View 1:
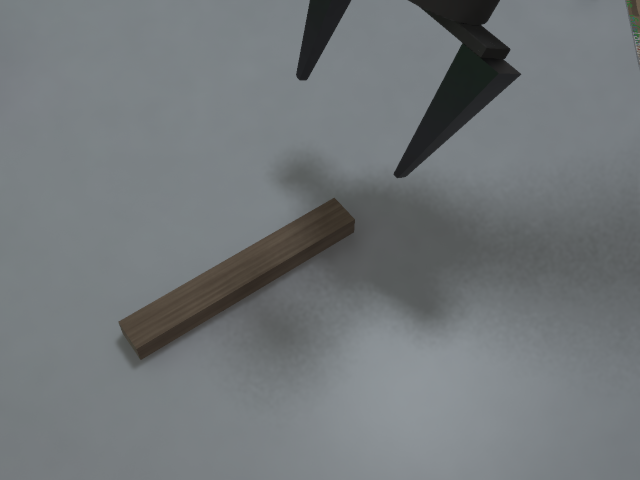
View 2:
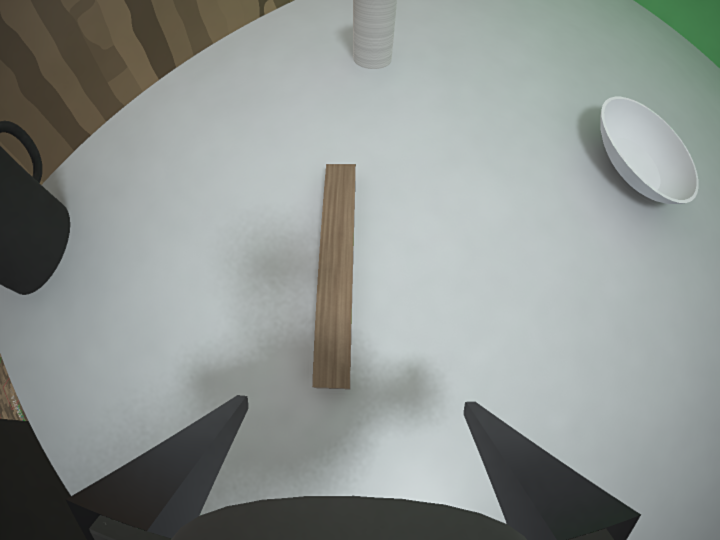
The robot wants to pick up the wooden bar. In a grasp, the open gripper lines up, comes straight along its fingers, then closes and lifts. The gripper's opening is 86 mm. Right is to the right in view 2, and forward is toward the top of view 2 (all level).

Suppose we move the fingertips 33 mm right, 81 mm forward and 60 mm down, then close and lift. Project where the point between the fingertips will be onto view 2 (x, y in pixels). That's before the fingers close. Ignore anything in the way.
[411, 270]

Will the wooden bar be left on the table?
Yes

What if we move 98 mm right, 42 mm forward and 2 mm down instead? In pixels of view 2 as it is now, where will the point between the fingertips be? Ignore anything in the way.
[564, 303]

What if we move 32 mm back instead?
[355, 487]

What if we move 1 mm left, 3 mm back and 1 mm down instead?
[353, 415]
